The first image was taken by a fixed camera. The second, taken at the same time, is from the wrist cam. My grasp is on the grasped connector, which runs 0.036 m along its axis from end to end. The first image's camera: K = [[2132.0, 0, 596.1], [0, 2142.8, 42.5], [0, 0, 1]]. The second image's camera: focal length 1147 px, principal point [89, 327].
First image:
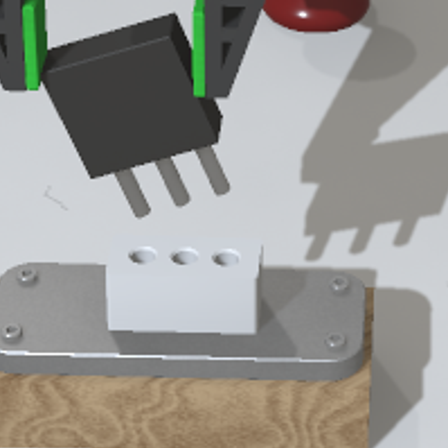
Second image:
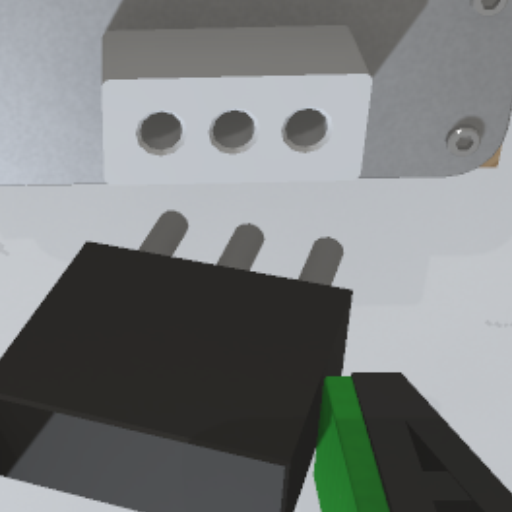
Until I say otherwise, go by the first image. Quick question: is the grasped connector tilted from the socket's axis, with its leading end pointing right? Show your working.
Leading end at [182, 201]
30 mm back along its center line: [120, 71]
If it were straight, that would be at [180, 65]
The difference has a component of 59.4 px left
At about 5.62 px/mm, that's 59.4 / 5.62 = 10.6 mm
Its back end leans asin(10.6 / 30) = 21° that way, so its leading end points right
Final answer: Yes
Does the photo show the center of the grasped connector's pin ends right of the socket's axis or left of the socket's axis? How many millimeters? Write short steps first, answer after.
Leading end at [182, 201], socket at [184, 256]
Gap along the axis ≈ 15.6 mm
Pushed straight in, it lands at [184, 268]
Its miss has a component of 0.9 px left
Scale that way ≈ 5.27 px/mm
Offset = 0.9 / 5.27 = 0.2 mm
Final answer: Left, 0.2 mm
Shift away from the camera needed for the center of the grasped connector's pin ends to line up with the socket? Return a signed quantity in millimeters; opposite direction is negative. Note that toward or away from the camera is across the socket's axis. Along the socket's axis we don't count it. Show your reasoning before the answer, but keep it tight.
The first image: leading end at [182, 201], socket at [184, 256]
The second image: leading end at [249, 236], socket at [234, 131]
Let g be the gap along the axis, d the offset away from the first image's camera, and s the offset to the right in the first image
s ≈ -0.2 mm
In the first image it looks 10.2 mm out along the axis: 0.8 g + 0.59 d = 10.2
In the second image it looks 10.7 mm out along the axis: 0.46 g - 0.88 d + 0.09 s = 10.7
Solving: g = 15.7 mm, d = -4.0 mm
Final answer: 4.0
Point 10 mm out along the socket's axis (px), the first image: [184, 213]
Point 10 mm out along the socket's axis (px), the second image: [242, 176]
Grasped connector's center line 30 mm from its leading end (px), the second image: [152, 419]
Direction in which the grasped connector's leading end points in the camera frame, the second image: [0.37, -0.56, 0.75]
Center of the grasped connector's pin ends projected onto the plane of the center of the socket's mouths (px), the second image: [235, 162]
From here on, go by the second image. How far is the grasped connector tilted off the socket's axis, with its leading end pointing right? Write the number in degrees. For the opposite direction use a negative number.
20
